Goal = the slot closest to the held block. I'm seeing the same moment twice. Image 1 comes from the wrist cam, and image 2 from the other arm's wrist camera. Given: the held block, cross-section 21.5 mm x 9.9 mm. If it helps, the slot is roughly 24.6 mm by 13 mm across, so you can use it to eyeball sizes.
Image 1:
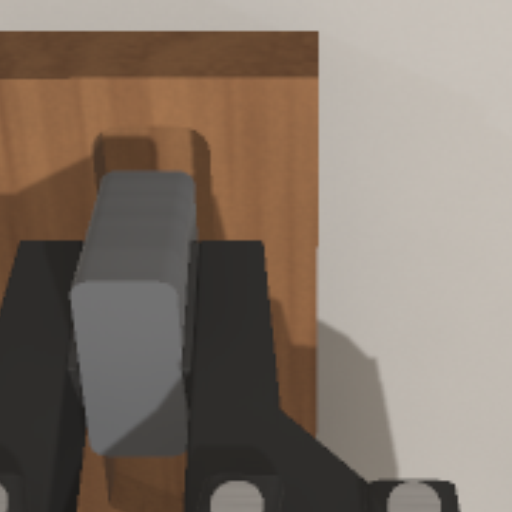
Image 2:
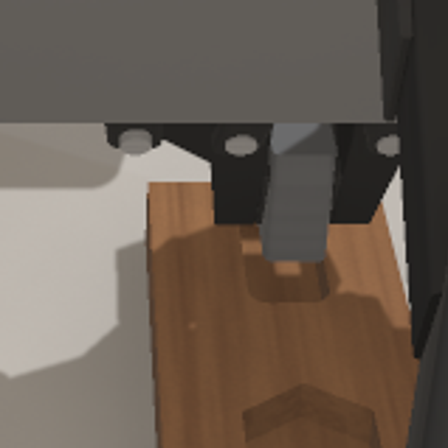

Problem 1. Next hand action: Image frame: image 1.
It's lined up and straight, so slide it straight in.
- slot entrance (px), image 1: (156, 221)
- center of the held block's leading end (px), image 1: (153, 255)
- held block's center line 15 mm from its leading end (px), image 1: (138, 338)
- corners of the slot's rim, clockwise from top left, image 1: (89, 126), (208, 126), (217, 307), (109, 307)
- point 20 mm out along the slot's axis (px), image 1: (135, 326)
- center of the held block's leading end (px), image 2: (287, 217)
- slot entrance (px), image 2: (282, 251)
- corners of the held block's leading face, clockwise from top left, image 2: (251, 176), (310, 176), (326, 262), (263, 262)
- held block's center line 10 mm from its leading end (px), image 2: (292, 168)
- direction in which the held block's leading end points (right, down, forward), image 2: [-0.04, 0.89, 0.46]
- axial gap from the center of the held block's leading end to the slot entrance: 6.9 mm
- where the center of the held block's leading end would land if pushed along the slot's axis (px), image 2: (284, 251)
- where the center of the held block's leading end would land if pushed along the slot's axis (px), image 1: (160, 222)
